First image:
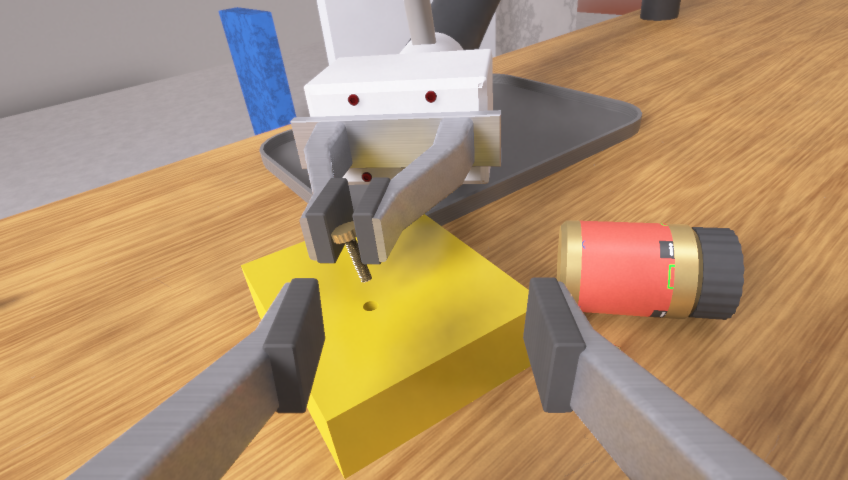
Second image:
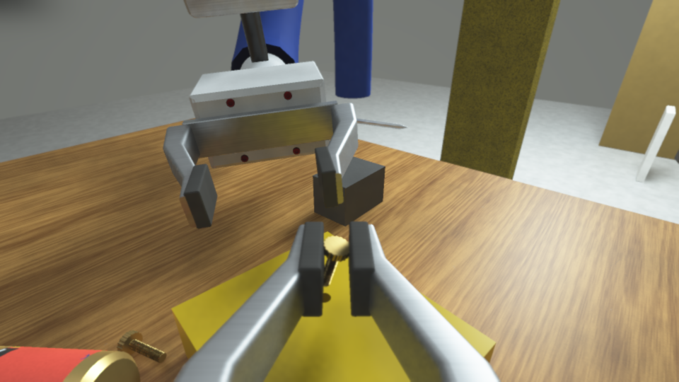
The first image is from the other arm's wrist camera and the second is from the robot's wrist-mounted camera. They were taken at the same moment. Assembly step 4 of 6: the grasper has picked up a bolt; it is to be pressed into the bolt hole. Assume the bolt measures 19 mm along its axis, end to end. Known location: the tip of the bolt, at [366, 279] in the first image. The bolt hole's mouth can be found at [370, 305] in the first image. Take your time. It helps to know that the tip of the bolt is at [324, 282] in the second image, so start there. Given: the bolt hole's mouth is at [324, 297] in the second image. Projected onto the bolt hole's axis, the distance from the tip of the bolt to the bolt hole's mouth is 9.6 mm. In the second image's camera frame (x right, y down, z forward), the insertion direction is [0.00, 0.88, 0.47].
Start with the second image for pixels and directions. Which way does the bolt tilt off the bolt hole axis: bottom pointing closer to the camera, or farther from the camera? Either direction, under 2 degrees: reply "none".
Farther
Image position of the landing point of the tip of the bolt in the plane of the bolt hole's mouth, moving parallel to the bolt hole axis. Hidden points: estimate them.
[325, 301]
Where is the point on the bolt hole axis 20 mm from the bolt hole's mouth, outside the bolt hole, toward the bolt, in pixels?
[323, 256]
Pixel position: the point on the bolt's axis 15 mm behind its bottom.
[334, 254]
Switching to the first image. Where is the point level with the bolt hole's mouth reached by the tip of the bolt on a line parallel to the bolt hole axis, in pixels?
[371, 301]
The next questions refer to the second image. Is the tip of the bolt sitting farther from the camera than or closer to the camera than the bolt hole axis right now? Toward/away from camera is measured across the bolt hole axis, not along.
Closer
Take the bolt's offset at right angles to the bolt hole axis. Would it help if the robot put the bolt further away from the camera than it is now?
Yes
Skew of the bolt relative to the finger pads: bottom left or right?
Left
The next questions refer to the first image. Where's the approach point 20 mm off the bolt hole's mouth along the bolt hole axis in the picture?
[361, 257]
